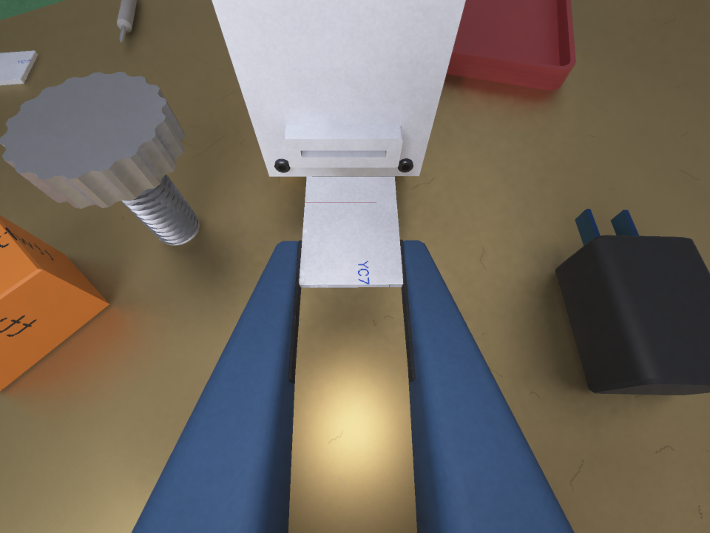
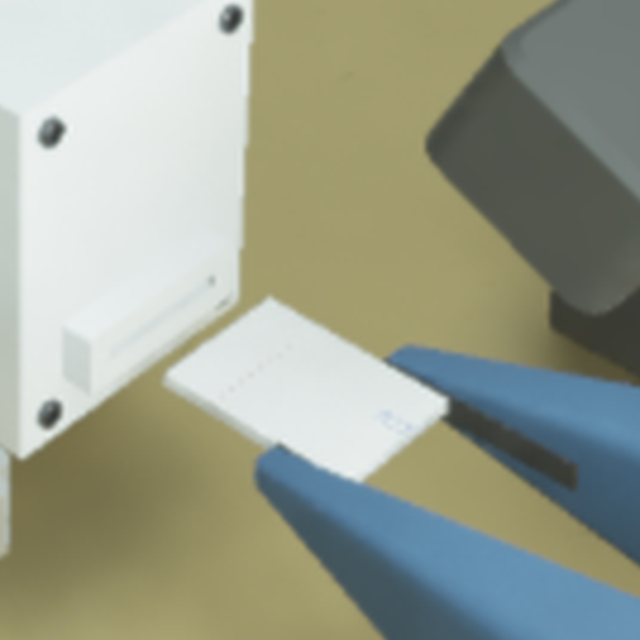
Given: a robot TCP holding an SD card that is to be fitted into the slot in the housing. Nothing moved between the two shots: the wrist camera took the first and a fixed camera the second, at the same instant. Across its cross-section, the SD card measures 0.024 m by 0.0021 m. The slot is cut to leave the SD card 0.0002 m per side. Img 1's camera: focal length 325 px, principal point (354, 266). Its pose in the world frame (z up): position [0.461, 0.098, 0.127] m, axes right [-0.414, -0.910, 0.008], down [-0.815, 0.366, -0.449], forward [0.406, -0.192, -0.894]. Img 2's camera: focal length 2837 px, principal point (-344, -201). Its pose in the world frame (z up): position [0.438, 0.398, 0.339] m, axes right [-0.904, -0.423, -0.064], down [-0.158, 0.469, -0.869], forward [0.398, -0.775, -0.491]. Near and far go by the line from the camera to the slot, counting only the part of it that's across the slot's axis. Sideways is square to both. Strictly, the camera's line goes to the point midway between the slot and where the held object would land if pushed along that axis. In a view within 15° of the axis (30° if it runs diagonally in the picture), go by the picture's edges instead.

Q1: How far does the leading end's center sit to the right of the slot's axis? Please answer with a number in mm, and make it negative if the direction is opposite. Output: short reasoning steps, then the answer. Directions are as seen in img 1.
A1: Leading end at (350, 178), slot at (343, 154)
Gap along the axis ≈ 8.7 mm
Pushed straight in, it lands at (350, 155)
Its miss has a component of 7.0 px right
Scale that way ≈ 3.48 px/mm
Offset = 7.0 / 3.48 = 2.0 mm
=> 2.0
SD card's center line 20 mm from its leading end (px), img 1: (351, 241)
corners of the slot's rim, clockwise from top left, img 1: (300, 150), (386, 150), (385, 157), (301, 157)
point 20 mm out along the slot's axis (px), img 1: (343, 211)
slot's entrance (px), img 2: (162, 317)
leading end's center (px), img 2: (217, 340)
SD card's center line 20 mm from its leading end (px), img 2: (326, 406)
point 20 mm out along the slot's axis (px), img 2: (269, 380)
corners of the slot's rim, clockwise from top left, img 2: (108, 349), (215, 273), (214, 286), (108, 362)
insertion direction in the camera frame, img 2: [-0.66, -0.33, 0.68]
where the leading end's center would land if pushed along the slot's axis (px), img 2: (171, 313)
